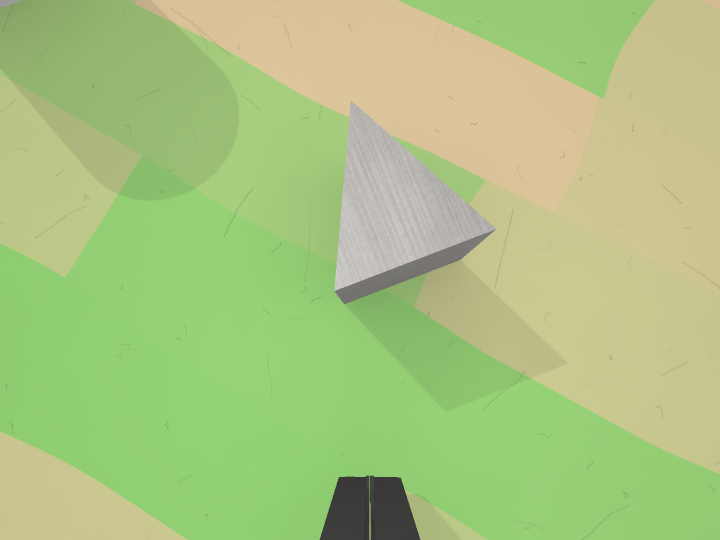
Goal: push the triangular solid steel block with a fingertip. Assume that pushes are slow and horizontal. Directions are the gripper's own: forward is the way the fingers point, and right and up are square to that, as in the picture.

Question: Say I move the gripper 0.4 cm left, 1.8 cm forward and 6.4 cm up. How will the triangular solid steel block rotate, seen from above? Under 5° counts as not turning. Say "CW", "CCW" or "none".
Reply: CW

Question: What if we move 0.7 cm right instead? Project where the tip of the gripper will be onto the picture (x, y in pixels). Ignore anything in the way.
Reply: (394, 483)
